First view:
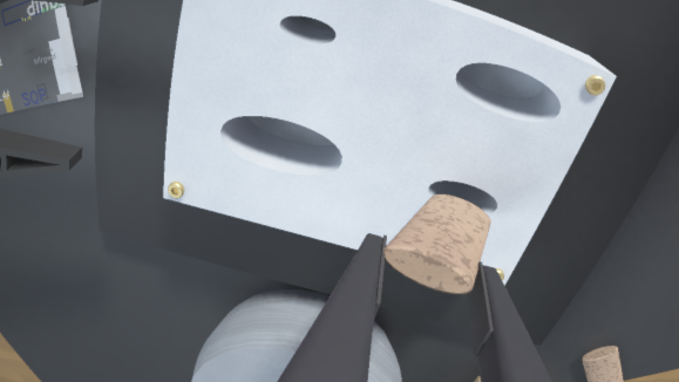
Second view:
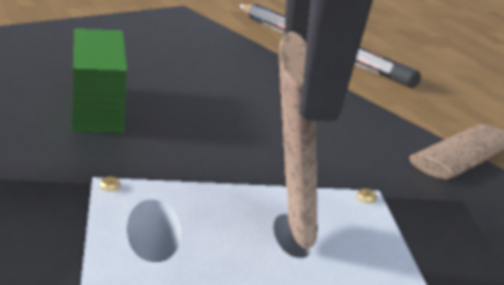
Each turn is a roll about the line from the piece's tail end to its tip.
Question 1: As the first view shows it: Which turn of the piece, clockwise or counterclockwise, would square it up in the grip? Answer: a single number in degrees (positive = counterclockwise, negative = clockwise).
2
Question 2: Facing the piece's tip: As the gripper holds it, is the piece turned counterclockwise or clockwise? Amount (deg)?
counterclockwise, 2°
